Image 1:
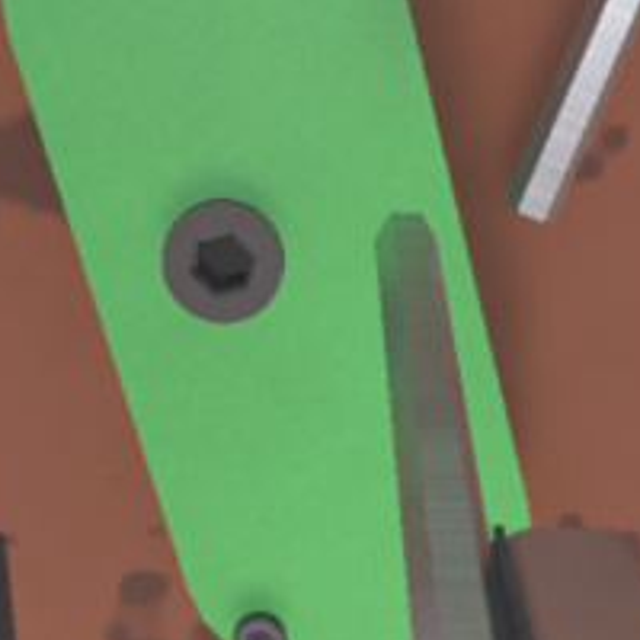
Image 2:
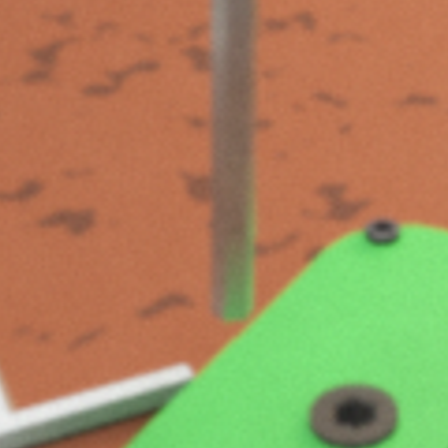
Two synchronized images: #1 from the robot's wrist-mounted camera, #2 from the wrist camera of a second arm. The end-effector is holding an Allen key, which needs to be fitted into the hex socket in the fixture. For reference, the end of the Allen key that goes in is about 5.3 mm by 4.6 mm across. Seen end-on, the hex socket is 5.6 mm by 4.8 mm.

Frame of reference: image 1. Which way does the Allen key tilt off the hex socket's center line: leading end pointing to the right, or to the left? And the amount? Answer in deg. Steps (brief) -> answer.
Leading end at (405, 238)
50 mm back along its center line: (443, 522)
If it were straight, that would be at (416, 412)
The difference has a component of 30.6 px to the right
At about 16.61 px/mm, that's 30.6 / 16.61 = 1.8 mm
Its tail end leans asin(1.8 / 50) = 2° that way, so its leading end points to the left
So: 2° left

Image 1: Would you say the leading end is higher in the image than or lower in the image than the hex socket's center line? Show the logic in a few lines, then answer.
Leading end at (405, 238), hex socket at (222, 263)
Gap along the axis ≈ 9.0 mm
Pushed straight in, it lands at (403, 217)
Its miss has a component of 47.8 px toward the top of the picture
Scale that way ≈ 11.05 px/mm
Offset = 47.8 / 11.05 = 4.3 mm
So: Higher

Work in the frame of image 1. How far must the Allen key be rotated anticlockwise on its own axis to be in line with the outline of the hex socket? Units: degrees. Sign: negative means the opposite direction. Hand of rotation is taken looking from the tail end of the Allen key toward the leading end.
15

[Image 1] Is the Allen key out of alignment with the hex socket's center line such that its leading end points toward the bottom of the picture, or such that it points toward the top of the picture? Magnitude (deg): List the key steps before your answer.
Leading end at (405, 238)
50 mm back along its center line: (443, 522)
If it were straight, that would be at (416, 412)
The difference has a component of 112.9 px toward the bottom of the picture
At about 15.74 px/mm, that's 112.9 / 15.74 = 7.2 mm
Its tail end leans asin(7.2 / 50) = 8° that way, so its leading end points toward the top of the picture
So: 8° up

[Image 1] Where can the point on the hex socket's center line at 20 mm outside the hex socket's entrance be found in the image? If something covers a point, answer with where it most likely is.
(202, 318)

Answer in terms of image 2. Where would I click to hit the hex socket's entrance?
(354, 411)

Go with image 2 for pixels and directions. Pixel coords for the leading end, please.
(232, 313)

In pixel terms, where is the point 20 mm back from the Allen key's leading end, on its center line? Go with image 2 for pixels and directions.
(233, 162)

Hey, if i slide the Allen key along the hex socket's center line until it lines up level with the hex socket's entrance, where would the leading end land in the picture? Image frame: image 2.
(237, 370)

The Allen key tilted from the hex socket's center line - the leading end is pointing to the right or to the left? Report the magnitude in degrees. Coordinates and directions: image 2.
5° left
